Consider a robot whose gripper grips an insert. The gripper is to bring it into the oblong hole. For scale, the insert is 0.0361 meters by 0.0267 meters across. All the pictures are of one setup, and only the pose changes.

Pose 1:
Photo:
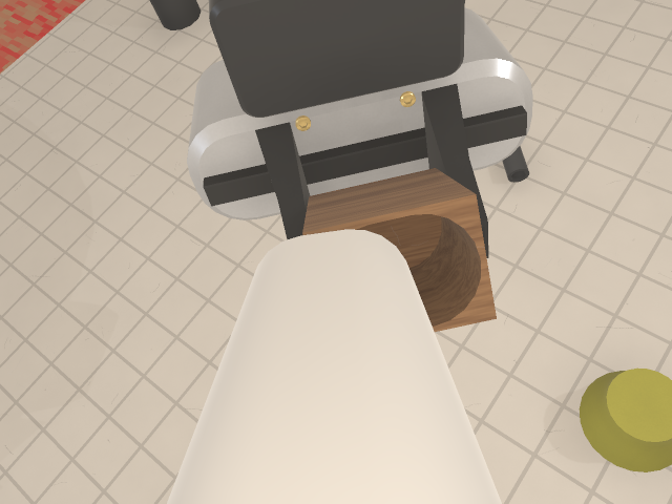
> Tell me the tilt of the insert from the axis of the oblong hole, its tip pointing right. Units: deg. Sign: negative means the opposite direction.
1
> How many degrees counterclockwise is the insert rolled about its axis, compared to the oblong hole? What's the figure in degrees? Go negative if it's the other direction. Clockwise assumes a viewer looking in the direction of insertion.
-5
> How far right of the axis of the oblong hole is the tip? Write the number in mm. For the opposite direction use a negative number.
-16.1
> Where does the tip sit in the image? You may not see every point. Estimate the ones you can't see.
(331, 289)
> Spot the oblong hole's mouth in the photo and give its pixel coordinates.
(401, 276)
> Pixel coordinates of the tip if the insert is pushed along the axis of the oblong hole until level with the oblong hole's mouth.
(331, 286)

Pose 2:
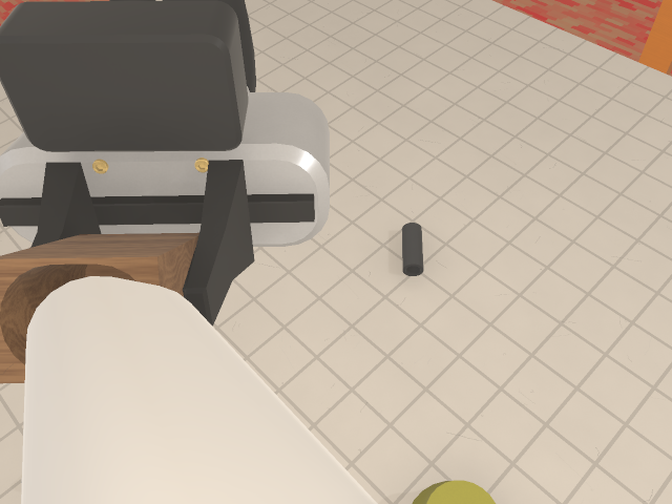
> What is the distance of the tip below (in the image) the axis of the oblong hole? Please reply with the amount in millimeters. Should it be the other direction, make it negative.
1.0
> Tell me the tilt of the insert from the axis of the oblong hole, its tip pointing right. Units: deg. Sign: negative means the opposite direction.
-26
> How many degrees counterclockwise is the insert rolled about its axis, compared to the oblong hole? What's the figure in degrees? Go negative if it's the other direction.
-18
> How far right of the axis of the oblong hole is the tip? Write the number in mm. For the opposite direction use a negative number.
14.7
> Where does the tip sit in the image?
(120, 341)
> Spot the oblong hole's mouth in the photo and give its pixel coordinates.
(77, 321)
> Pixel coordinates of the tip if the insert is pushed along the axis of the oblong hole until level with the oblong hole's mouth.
(140, 325)

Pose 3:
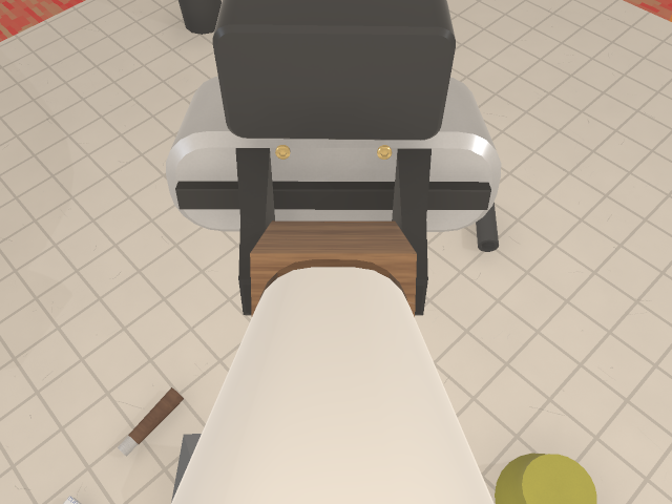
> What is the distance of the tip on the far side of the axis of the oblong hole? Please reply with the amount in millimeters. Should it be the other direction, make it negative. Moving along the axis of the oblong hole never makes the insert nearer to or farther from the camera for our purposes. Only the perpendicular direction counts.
0.0
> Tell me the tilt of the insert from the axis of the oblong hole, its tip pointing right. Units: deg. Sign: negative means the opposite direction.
0
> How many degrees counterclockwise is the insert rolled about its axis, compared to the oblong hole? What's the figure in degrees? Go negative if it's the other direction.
0
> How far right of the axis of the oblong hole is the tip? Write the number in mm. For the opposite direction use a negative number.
0.0
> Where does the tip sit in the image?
(333, 324)
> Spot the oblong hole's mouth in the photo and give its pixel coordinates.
(333, 314)
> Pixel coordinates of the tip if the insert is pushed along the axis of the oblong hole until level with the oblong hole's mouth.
(333, 314)

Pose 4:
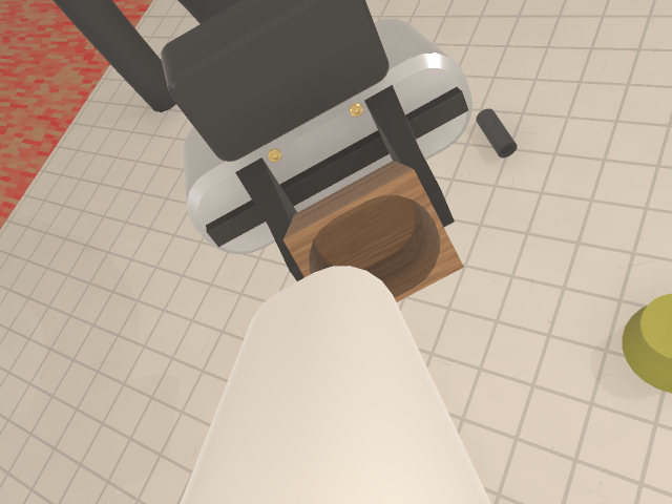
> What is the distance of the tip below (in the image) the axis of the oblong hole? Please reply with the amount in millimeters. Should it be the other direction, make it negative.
13.0
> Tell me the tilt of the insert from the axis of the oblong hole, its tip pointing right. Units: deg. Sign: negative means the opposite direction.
-1
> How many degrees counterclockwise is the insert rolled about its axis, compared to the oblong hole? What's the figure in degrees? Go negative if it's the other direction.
0
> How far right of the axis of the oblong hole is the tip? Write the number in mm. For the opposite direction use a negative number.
-13.4
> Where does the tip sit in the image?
(323, 332)
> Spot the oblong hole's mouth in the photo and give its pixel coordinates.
(374, 253)
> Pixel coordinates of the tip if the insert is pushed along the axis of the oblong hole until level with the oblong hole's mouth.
(324, 300)

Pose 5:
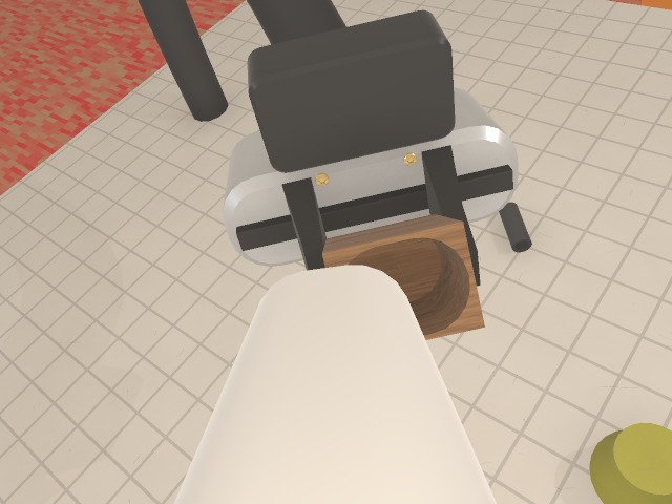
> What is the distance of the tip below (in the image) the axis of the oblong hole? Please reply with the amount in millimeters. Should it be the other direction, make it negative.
3.1
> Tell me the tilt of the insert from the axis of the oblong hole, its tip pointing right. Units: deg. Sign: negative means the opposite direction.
-1
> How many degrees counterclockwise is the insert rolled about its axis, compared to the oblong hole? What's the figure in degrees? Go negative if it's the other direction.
-5
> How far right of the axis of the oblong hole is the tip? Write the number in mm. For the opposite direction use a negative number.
-19.0
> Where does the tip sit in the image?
(333, 324)
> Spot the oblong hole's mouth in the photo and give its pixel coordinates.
(404, 290)
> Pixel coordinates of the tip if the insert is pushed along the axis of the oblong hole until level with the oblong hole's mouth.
(334, 301)

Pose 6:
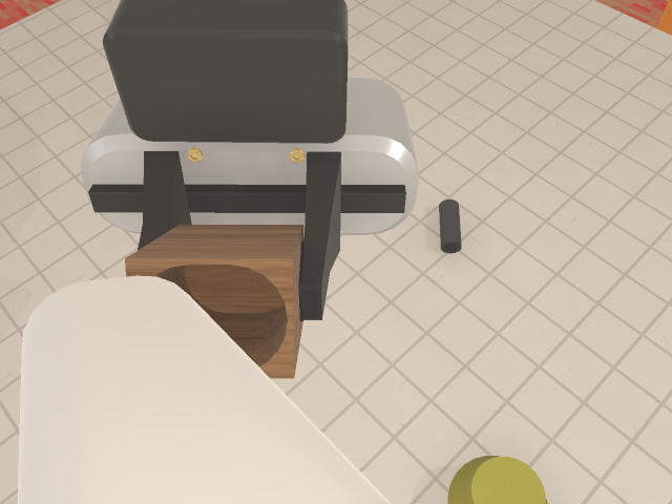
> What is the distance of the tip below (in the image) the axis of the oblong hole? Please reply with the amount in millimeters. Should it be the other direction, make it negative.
-1.0
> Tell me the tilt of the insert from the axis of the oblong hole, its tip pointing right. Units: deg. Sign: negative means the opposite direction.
-27
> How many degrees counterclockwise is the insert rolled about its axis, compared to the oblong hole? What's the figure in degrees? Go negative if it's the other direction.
0
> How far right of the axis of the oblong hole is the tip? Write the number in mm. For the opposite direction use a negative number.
-16.8
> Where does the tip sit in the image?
(117, 339)
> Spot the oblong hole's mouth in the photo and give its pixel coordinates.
(211, 319)
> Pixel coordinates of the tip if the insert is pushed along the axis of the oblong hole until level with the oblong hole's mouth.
(140, 316)
